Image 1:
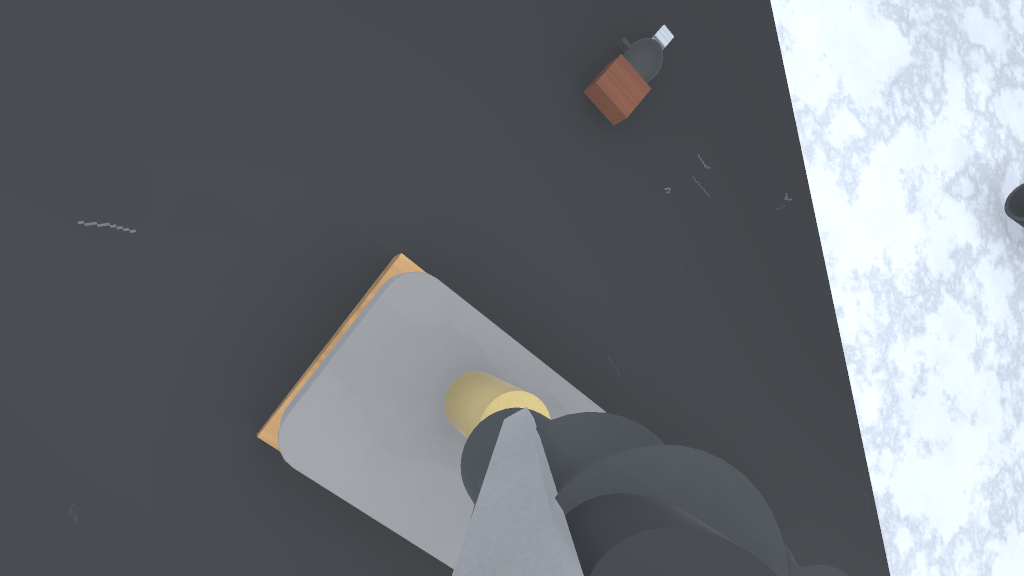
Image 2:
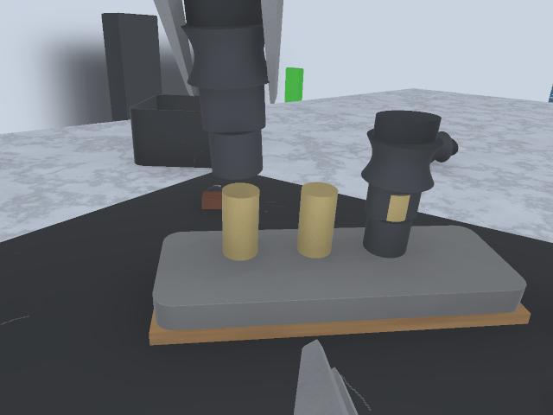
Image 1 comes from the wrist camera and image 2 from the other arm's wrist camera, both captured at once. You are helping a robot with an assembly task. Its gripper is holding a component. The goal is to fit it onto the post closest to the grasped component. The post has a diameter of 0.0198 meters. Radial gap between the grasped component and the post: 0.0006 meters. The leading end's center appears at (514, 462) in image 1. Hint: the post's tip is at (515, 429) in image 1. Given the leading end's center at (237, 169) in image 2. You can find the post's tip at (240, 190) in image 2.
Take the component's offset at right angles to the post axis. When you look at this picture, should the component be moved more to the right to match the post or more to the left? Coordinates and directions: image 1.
right
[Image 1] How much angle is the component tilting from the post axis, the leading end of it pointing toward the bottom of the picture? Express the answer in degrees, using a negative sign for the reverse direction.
1
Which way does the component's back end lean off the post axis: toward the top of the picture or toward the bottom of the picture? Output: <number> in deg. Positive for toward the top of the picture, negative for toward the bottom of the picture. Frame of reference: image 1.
1
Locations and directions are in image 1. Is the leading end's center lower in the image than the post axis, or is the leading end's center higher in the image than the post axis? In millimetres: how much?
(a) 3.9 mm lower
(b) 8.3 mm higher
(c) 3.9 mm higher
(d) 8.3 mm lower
a
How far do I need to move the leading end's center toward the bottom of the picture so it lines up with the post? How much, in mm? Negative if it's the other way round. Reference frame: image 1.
-3.9
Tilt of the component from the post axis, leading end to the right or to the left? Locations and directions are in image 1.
Right
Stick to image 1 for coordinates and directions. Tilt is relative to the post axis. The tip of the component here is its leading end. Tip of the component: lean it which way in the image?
Left
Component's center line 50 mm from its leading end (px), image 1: (601, 547)
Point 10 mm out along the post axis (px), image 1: (529, 438)
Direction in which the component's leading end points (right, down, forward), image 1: [-0.26, 0.02, 0.96]
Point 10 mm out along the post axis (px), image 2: (240, 172)
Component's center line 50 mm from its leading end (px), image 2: (230, 65)
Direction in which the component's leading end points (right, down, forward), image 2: [0.02, 0.87, 0.48]
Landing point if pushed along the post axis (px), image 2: (237, 195)
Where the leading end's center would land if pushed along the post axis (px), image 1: (495, 446)
